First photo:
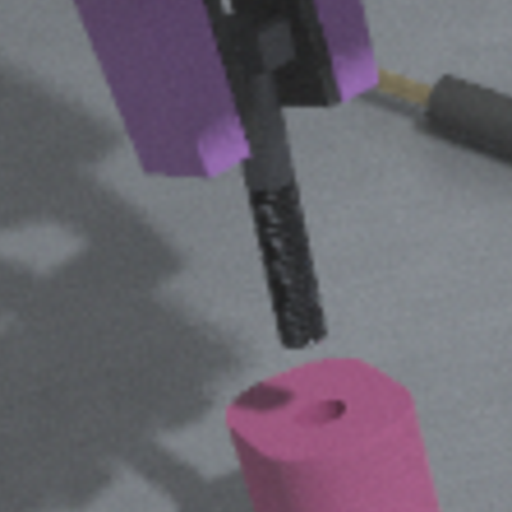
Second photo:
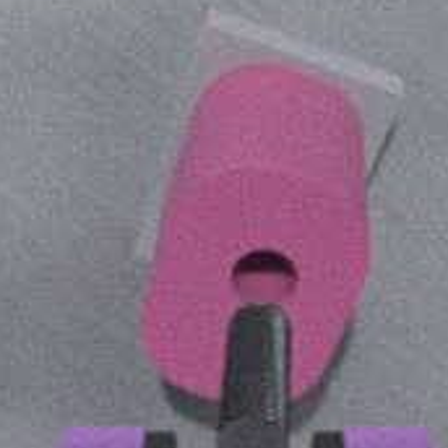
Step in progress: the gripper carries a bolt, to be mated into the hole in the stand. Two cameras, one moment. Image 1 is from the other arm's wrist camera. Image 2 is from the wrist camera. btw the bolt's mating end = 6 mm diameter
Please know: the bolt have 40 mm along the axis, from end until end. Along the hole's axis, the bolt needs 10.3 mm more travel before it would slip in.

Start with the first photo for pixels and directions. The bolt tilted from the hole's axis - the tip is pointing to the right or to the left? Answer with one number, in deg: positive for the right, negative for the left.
-3

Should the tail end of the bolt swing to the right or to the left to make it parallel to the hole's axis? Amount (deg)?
left, 3°

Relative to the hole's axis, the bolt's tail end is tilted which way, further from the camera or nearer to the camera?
nearer

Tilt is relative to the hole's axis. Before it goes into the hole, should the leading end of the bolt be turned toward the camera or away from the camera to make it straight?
toward

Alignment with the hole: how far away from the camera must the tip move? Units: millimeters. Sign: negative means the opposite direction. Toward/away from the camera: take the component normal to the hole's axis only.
1

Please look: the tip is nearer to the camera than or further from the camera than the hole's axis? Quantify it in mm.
nearer, 1 mm
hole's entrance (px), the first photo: (320, 413)
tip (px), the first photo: (303, 337)
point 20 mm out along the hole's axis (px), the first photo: (278, 263)
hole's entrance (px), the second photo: (264, 278)
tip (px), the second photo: (259, 328)
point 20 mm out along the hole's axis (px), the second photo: (256, 396)
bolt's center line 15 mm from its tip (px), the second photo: (254, 411)
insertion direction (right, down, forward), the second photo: [0.05, -0.64, 0.77]
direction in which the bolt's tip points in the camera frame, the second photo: [0.04, -0.56, 0.82]
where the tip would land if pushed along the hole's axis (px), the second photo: (263, 272)
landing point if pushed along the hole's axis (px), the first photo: (324, 413)
